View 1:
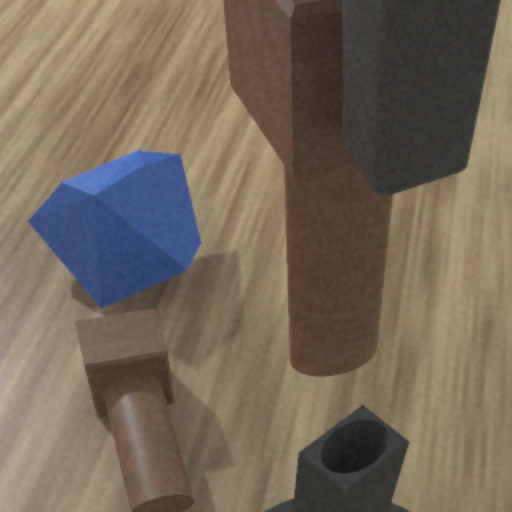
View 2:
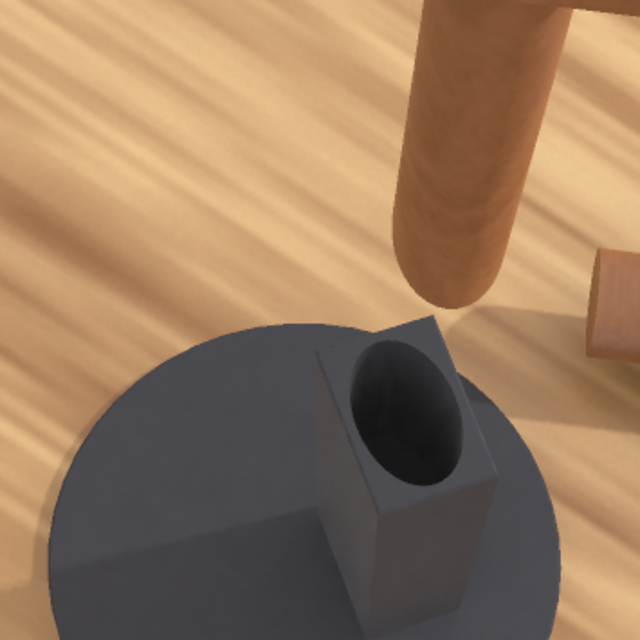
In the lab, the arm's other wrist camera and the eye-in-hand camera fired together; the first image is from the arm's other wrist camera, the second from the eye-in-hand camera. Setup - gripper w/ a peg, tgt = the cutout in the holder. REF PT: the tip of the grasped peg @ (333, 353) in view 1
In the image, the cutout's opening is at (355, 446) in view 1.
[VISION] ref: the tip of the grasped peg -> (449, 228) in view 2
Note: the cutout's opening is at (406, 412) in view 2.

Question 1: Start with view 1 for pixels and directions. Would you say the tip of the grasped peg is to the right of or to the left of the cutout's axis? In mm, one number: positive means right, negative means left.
-8

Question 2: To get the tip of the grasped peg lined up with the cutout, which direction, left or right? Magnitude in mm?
right, 8 mm

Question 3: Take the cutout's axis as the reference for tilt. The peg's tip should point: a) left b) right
a

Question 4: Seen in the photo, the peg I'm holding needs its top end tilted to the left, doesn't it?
No

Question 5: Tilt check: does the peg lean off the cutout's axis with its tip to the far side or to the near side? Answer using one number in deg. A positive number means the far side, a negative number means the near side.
0

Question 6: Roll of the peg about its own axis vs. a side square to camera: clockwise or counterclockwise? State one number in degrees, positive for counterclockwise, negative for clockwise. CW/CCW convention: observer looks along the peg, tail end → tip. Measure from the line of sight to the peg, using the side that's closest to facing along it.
25

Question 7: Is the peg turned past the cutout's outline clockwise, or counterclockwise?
clockwise

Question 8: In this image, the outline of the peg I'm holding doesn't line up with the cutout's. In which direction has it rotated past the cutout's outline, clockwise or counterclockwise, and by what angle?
Clockwise, 23°.

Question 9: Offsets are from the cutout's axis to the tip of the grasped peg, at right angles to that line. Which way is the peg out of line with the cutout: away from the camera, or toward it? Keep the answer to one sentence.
It is out of line toward the camera.

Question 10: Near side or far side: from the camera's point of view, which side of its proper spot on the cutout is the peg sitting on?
Near side
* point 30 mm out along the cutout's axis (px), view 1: (372, 357)
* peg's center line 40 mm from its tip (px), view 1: (340, 170)
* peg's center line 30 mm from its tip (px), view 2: (491, 32)
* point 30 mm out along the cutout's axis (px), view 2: (419, 298)
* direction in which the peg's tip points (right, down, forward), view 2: [-0.18, 0.30, 0.94]
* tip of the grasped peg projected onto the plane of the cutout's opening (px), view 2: (431, 355)
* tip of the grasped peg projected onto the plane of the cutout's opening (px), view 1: (321, 445)

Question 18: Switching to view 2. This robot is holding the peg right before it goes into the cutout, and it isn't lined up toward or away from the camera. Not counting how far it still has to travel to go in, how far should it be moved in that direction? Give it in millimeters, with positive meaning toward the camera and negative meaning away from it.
+8 mm

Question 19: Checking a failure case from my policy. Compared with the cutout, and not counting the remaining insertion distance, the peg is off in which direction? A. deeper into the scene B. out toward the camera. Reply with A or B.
A
